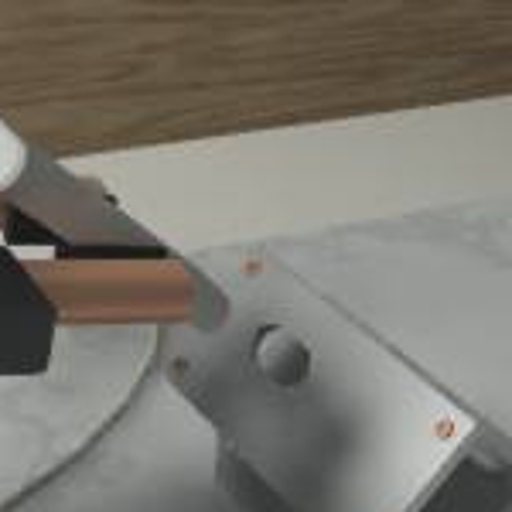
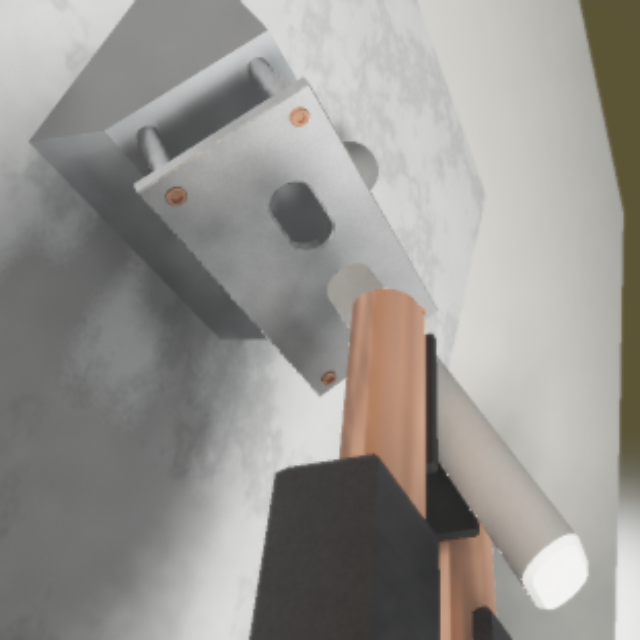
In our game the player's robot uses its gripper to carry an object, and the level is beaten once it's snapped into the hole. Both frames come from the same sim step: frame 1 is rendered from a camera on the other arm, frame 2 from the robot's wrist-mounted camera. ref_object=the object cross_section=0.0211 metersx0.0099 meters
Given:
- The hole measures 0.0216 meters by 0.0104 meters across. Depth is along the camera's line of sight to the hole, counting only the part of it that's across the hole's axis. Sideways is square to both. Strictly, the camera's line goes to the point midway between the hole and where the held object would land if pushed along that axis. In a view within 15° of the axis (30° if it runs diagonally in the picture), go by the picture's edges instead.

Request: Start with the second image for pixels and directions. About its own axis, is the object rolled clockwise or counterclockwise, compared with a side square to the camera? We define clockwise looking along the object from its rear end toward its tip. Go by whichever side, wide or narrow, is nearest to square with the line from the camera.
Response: Clockwise
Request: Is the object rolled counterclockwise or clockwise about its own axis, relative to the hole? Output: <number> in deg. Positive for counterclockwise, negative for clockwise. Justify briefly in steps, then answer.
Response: Across its tip, its midline runs from [340, 307] to [372, 285]
Matched to the hole, that would run from [340, 308] to [372, 285]
So it's rolled about 2° clockwise
Answer: -2
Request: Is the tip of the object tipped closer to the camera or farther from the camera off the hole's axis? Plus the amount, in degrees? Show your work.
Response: Tip at [356, 296]
50 mm back along its center line: [498, 492]
If it were straight, that would be at [491, 492]
The difference has a component of 5.4 px farther from the camera
At about 2.97 px/mm, that's 5.4 / 2.97 = 1.8 mm
Its rear end leans asin(1.8 / 50) = 2° that way, so its tip points closer to the camera
Answer: 2° closer
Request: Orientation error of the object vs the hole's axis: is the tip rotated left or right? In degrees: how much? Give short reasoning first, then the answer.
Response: Tip at [356, 296]
50 mm back along its center line: [498, 492]
If it were straight, that would be at [491, 492]
The difference has a component of 6.2 px right
At about 6.5 px/mm, that's 6.2 / 6.5 = 1.0 mm
Its rear end leans asin(1.0 / 50) = 1° that way, so its tip points left
Answer: 1° left
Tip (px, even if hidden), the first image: [202, 301]
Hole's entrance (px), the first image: [278, 353]
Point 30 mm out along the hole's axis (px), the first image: [201, 301]
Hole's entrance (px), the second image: [303, 218]
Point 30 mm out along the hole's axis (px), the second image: [356, 296]
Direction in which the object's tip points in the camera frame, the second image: [-0.51, -0.49, 0.70]
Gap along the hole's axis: 29.9 mm
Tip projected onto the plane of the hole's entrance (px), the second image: [303, 218]
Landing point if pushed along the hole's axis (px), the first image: [279, 354]
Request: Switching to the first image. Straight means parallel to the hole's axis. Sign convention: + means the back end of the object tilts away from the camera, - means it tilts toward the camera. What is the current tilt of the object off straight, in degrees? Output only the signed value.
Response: -2
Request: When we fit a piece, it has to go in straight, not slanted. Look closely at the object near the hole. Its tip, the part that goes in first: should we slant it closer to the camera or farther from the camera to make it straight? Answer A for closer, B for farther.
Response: A
